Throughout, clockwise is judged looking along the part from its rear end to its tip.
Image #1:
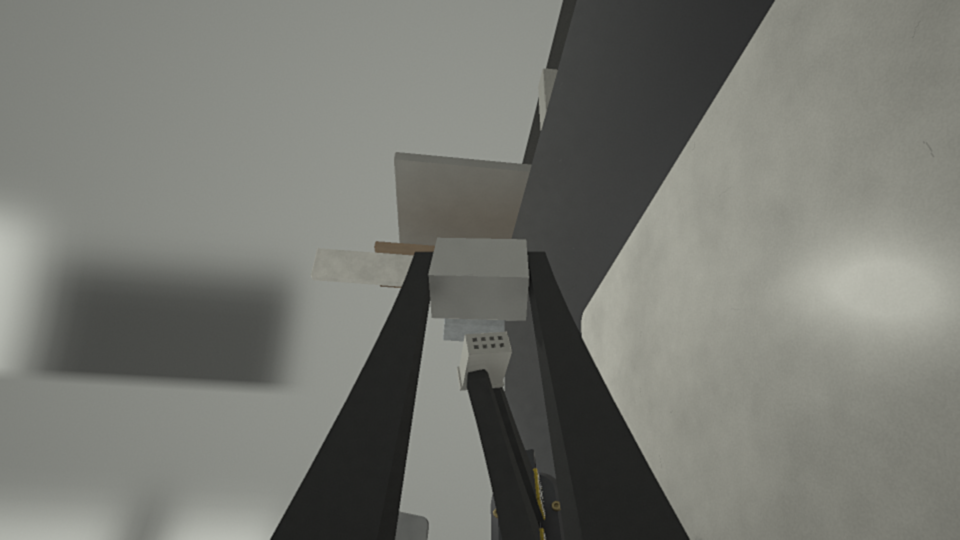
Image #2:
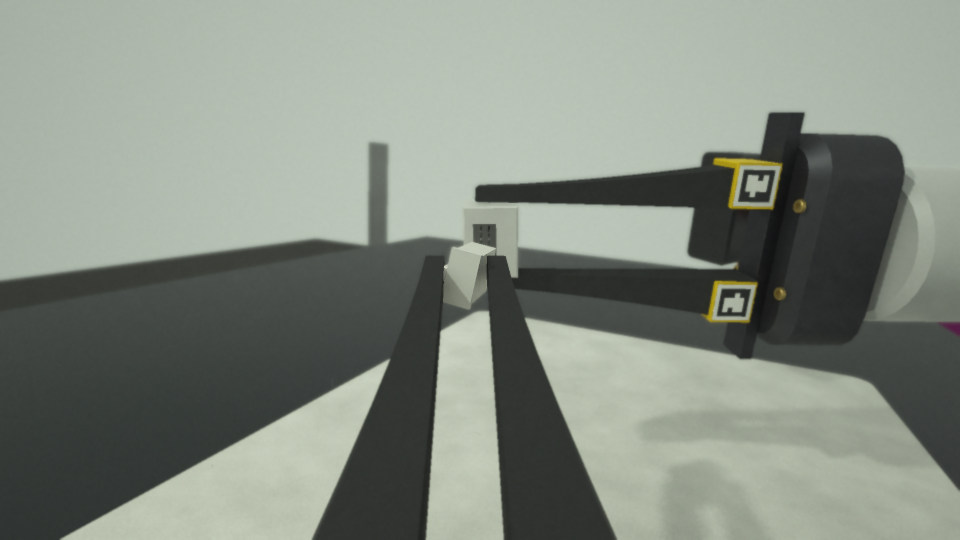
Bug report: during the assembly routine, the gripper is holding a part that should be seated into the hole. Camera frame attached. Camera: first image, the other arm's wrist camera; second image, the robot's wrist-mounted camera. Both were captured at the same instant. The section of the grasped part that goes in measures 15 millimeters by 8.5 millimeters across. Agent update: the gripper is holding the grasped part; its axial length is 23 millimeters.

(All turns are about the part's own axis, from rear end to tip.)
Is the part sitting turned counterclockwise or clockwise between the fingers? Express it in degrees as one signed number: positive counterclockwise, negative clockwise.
-13
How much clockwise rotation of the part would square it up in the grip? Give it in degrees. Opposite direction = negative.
-13
